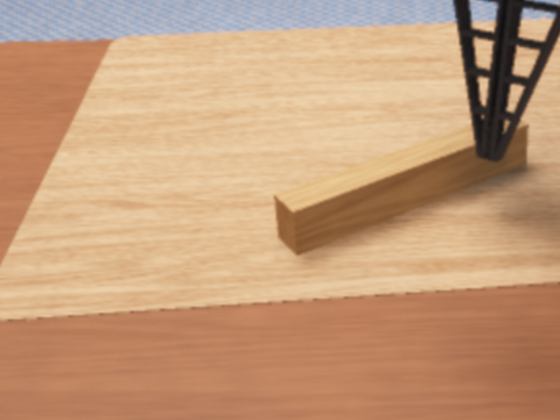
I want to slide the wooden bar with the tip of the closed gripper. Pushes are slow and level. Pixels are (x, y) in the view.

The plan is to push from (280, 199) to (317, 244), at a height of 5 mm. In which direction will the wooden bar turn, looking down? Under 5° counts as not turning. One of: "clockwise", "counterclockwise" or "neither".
counterclockwise

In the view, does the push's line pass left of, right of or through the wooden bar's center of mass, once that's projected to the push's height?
Left of it

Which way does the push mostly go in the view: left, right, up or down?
down
